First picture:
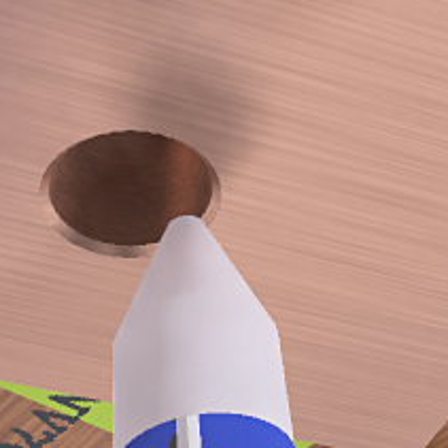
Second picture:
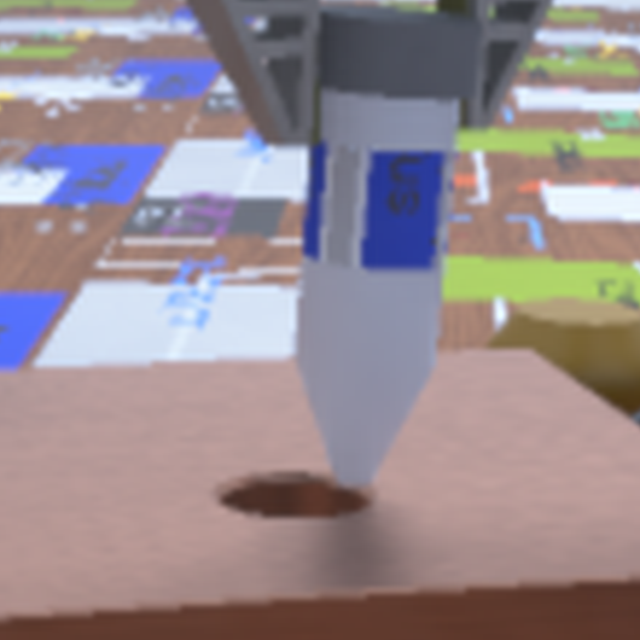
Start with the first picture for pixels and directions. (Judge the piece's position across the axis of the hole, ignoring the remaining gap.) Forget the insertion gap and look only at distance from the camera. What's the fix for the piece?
Move it toward the camera.
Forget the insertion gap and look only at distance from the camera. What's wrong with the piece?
Too far from the camera.
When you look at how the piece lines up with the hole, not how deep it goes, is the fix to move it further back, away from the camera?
No
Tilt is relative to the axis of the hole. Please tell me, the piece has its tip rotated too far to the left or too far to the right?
Too far to the left.
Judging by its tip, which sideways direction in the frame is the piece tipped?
Left
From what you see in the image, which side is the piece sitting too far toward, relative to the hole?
The right
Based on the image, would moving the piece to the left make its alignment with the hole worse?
No
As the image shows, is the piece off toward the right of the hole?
Yes
